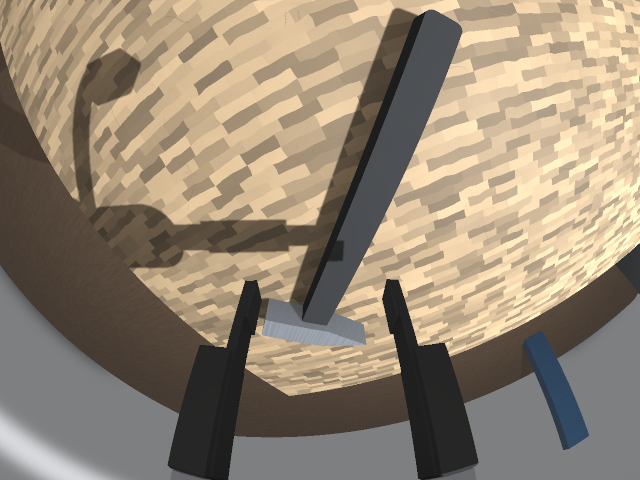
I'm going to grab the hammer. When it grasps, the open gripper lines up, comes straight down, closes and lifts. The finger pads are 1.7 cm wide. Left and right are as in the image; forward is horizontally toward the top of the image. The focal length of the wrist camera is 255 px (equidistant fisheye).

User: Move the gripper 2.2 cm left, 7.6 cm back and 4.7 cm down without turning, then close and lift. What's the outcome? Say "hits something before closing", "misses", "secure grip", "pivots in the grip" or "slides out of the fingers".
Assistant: secure grip
